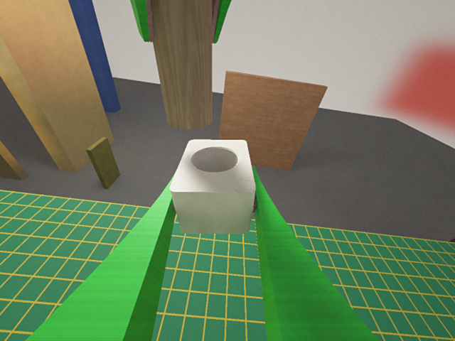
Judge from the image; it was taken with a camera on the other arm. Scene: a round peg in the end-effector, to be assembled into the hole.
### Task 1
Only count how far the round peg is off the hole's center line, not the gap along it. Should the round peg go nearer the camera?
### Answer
Yes
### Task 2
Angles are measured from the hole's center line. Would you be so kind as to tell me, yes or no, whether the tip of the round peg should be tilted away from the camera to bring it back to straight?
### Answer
No
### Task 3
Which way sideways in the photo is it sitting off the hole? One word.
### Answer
left
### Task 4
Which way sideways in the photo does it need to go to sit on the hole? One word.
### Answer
right
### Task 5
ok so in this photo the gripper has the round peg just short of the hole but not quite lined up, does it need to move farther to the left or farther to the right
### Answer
farther to the right
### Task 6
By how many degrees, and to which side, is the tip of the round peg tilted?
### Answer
2° to the left
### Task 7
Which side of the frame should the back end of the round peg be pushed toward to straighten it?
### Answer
Left
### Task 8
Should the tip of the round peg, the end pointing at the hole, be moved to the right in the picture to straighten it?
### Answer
Yes
